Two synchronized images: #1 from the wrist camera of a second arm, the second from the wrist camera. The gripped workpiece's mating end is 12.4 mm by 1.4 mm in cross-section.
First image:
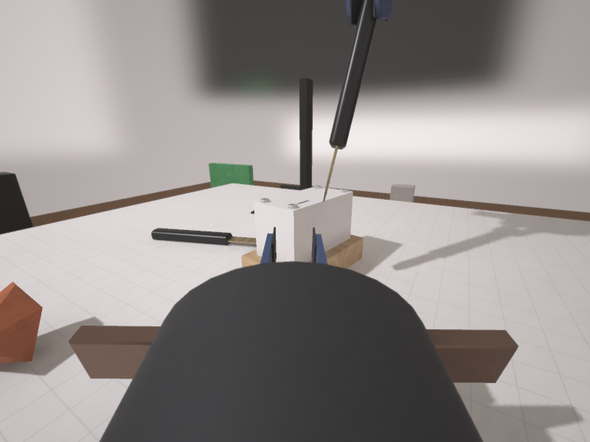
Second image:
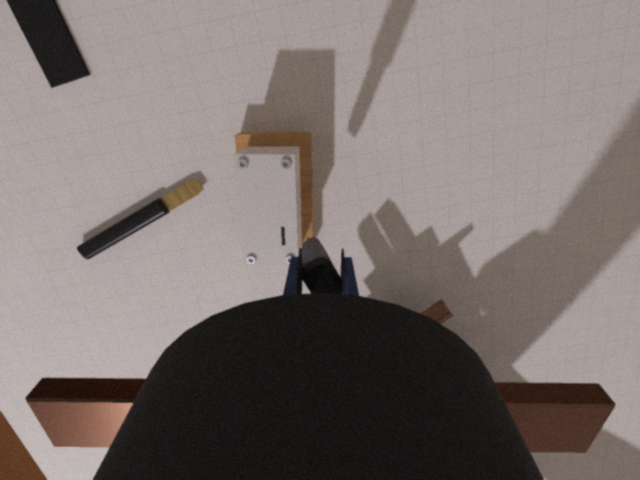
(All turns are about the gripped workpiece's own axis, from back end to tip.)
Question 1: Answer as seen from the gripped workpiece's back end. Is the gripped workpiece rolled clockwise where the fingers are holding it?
no

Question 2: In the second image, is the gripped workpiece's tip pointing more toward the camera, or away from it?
away

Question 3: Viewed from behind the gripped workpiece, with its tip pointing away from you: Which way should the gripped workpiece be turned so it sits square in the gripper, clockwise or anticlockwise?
clockwise

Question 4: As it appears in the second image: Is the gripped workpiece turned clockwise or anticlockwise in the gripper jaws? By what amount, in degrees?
anticlockwise, 32°
